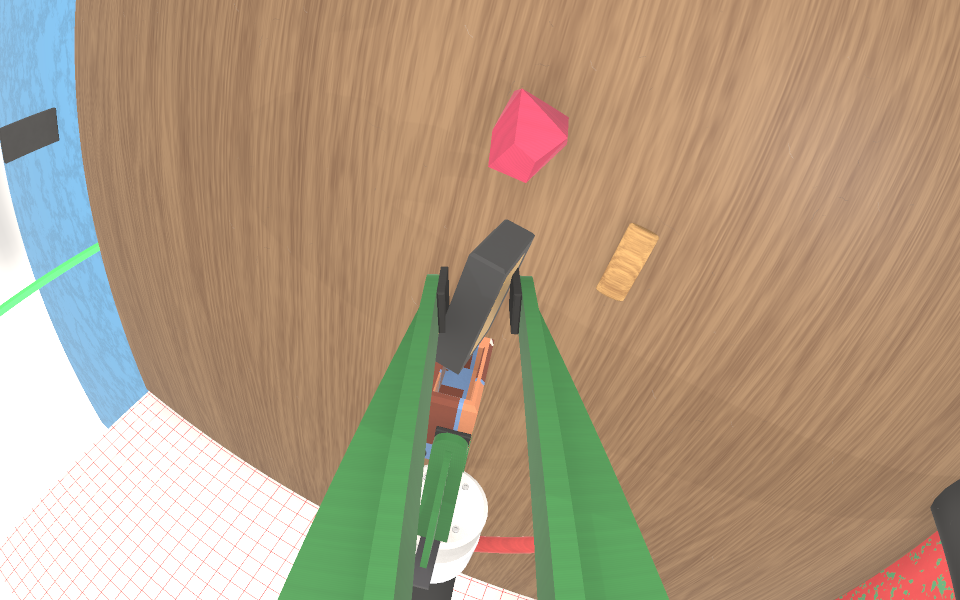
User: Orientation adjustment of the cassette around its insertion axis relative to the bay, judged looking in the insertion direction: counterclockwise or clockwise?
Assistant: counterclockwise

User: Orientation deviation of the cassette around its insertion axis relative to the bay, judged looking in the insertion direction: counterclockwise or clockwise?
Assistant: clockwise

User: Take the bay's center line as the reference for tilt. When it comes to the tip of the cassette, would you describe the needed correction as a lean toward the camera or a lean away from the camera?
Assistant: Toward

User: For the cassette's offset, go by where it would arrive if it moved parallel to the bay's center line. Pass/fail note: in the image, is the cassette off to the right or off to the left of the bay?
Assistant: Off to the left

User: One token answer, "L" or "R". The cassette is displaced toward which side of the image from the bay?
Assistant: L

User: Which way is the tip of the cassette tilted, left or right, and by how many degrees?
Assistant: Left, 9 degrees

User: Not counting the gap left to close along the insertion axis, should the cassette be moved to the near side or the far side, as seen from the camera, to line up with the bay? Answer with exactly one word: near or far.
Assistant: far

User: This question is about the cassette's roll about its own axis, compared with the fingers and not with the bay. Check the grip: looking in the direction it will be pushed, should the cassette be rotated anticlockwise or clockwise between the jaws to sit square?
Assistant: It should be rotated anticlockwise between the jaws.
